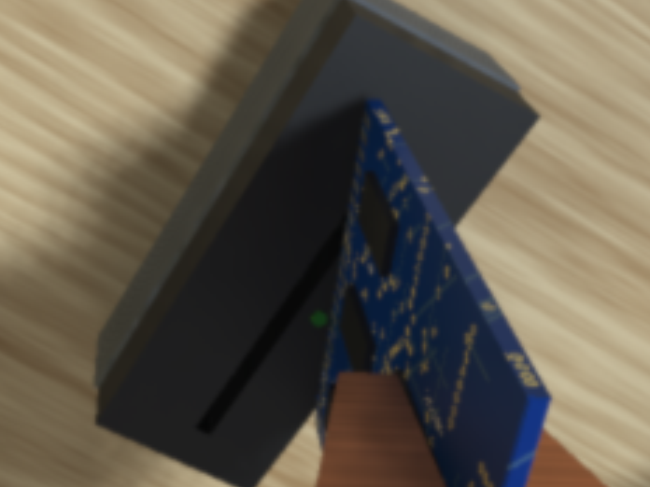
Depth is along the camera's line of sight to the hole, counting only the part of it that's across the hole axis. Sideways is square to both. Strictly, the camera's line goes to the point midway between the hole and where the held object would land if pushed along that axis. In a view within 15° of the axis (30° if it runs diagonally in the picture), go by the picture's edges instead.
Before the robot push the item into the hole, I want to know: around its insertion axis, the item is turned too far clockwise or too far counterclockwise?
Too far counterclockwise
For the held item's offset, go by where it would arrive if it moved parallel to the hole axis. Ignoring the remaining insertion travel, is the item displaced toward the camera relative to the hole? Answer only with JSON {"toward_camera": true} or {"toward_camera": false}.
{"toward_camera": true}
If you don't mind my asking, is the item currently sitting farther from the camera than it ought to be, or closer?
closer
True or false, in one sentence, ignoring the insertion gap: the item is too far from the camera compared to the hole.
False, it is not too far from the camera.
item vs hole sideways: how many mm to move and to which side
7 mm, left
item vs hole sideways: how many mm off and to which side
7 mm, right
